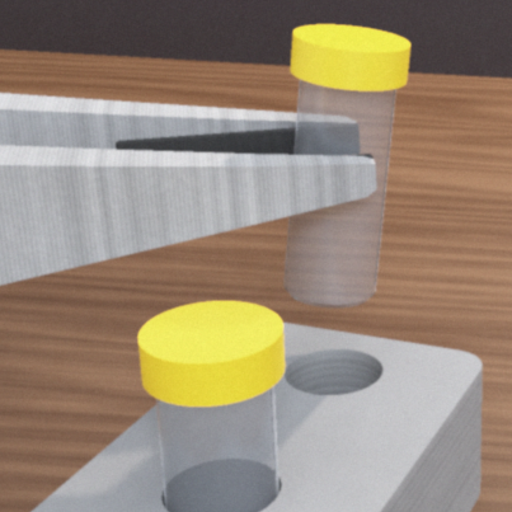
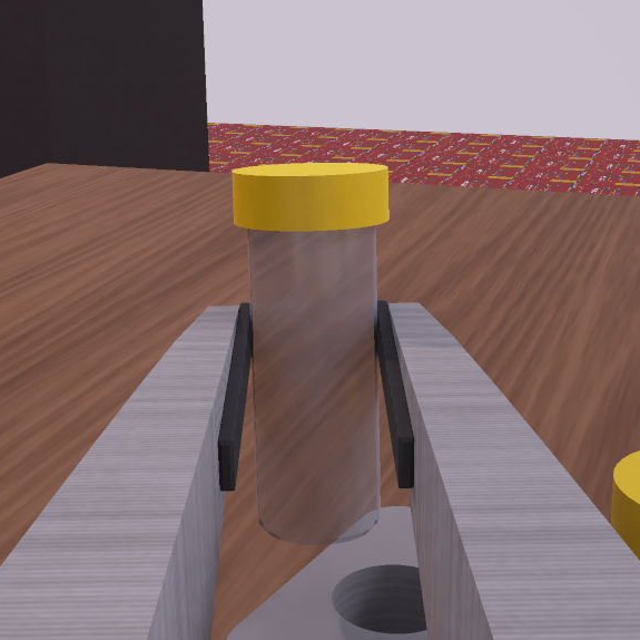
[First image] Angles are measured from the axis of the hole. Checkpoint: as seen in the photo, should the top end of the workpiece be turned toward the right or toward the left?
left
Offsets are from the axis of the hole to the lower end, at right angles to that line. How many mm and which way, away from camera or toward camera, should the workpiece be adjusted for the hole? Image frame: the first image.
9.7 mm toward the camera.
